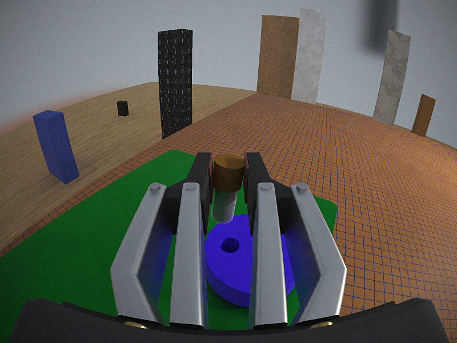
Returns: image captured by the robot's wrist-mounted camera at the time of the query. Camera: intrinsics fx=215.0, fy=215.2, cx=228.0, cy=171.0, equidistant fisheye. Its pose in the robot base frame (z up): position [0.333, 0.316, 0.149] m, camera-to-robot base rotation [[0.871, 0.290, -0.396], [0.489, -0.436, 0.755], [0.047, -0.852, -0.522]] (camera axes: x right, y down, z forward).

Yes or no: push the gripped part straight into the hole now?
No. Swing the gripped part's tail end 4.6 deg left, pivoting on its tip. Move the gripped part 7 mm right and 4 mm away from the camera. Then push it straight in.
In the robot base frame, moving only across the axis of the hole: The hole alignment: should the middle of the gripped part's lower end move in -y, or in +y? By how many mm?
6 mm +y
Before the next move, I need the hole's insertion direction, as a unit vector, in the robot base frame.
[0.00, 0.00, -1.00]
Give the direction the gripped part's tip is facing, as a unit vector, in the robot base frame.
[-0.06, -0.06, -1.00]
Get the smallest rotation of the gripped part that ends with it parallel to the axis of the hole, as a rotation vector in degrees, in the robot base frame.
[4, -3, 0]
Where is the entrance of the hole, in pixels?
(229, 244)
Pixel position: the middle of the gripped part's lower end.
(221, 217)
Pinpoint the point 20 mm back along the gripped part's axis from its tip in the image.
(225, 191)
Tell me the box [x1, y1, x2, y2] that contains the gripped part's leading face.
[211, 210, 231, 224]
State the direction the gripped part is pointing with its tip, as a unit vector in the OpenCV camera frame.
[-0.13, 0.86, 0.49]
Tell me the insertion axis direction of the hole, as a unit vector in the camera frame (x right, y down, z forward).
[-0.05, 0.85, 0.52]
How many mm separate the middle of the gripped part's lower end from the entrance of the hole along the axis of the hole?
32 mm
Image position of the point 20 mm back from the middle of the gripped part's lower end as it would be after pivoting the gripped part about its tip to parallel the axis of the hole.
(222, 192)
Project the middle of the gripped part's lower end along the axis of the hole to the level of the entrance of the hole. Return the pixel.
(220, 248)
